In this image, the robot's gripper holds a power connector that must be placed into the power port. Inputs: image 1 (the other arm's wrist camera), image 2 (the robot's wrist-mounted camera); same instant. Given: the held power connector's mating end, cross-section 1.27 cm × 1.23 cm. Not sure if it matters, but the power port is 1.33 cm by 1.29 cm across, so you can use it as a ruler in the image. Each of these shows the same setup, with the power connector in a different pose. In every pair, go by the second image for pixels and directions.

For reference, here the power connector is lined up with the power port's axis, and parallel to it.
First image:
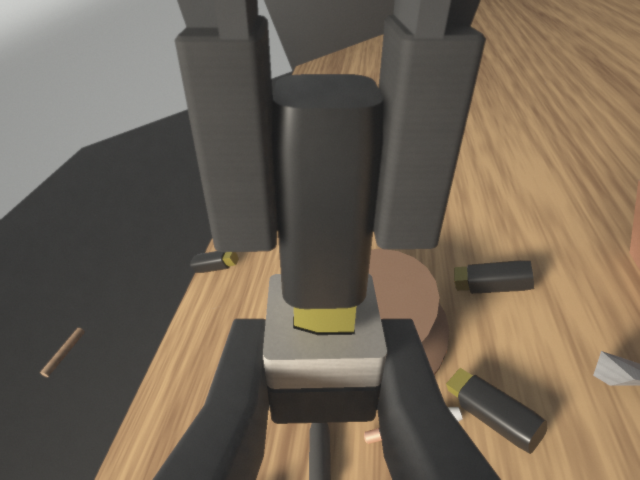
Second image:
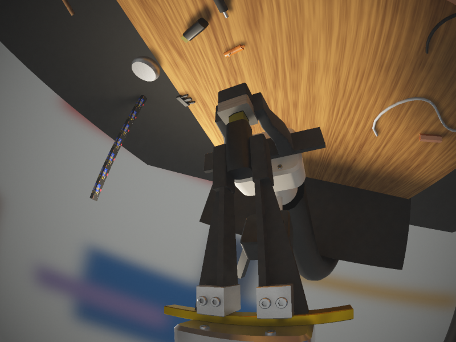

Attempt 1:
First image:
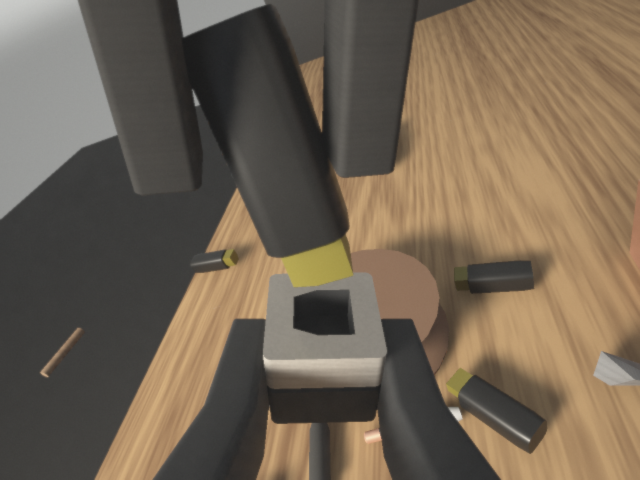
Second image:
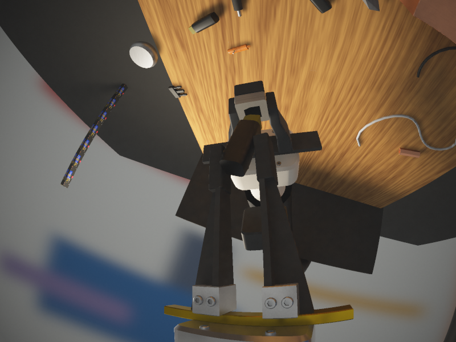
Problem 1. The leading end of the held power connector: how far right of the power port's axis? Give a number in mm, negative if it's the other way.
-0.2

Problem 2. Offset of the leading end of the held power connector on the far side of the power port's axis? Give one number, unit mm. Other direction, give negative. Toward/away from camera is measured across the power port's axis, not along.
-2.2

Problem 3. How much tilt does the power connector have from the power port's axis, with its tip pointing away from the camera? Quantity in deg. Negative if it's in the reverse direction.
+9

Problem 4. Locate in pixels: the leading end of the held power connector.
[253, 120]

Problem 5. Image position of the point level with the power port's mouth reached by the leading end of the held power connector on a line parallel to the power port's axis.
[252, 110]

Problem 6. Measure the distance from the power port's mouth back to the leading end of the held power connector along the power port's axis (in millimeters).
10.6 mm

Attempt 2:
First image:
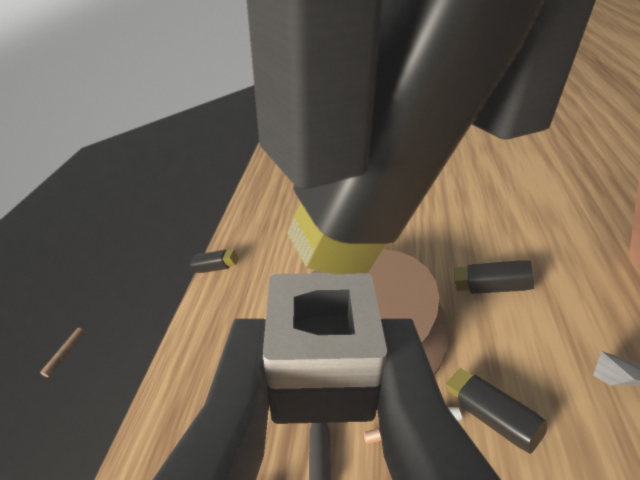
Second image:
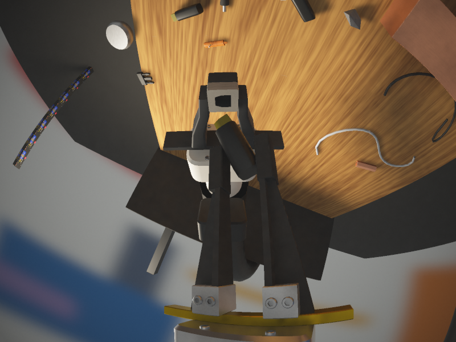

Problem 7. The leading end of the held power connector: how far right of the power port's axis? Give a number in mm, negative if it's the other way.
+0.1

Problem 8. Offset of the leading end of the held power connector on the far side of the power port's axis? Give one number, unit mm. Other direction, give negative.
+3.2

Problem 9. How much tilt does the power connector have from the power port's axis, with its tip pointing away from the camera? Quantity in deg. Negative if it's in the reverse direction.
+1

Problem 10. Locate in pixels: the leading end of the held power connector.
[223, 121]

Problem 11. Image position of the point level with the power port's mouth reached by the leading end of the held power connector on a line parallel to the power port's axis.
[223, 104]

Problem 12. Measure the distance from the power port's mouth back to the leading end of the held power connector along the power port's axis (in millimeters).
19.7 mm

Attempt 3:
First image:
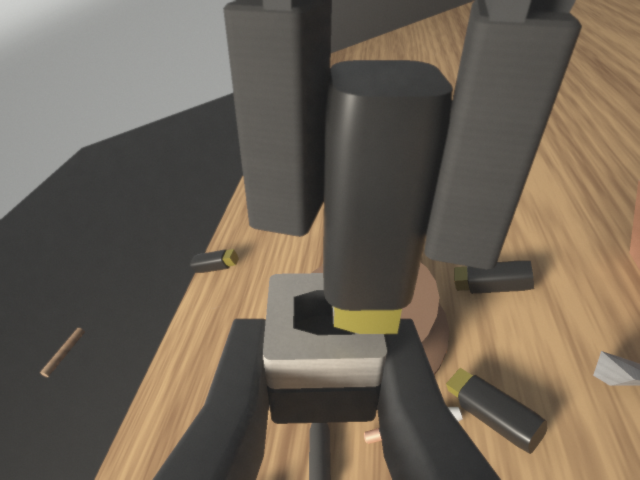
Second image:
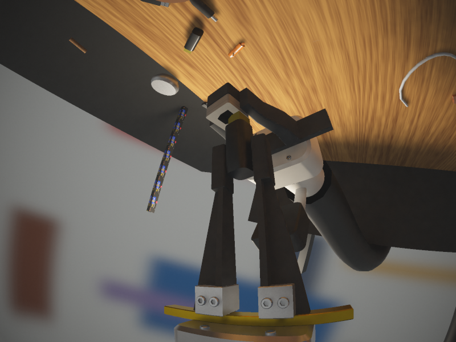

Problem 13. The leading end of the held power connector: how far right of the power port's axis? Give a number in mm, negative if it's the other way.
+8.1

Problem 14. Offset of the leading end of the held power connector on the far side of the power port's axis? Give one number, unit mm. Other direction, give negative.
-2.9

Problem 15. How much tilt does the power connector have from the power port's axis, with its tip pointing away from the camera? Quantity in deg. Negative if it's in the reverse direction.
-1

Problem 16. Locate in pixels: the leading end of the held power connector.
[238, 118]

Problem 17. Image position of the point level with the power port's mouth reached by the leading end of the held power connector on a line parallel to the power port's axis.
[237, 115]

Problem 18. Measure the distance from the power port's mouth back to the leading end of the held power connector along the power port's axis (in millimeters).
3.4 mm

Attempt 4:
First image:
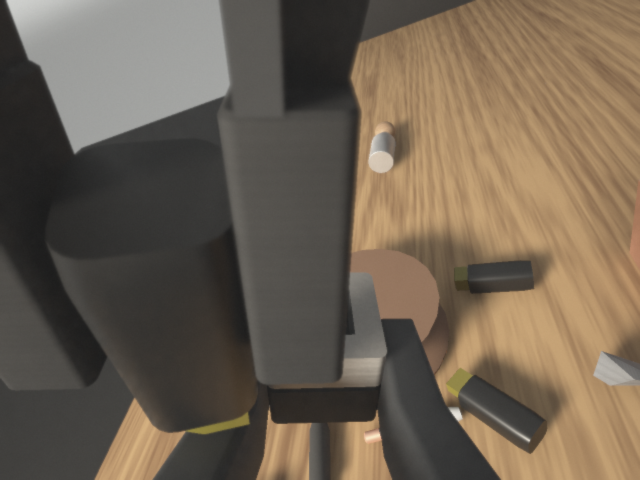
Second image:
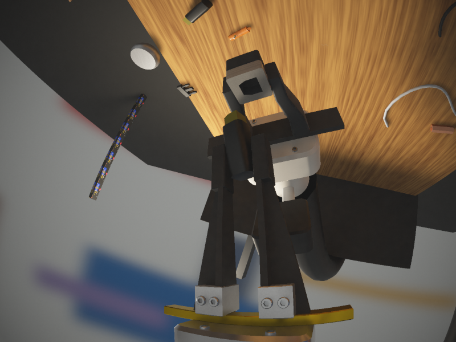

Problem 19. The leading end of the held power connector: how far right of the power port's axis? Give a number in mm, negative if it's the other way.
-13.0

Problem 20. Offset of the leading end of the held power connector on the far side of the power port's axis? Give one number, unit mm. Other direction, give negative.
+26.4

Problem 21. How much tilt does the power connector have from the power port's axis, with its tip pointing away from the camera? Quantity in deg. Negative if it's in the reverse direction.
-8

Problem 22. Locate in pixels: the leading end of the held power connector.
[234, 116]

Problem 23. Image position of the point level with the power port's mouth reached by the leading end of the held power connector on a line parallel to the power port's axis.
[233, 115]

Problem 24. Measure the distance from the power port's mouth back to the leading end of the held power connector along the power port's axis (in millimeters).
1.4 mm
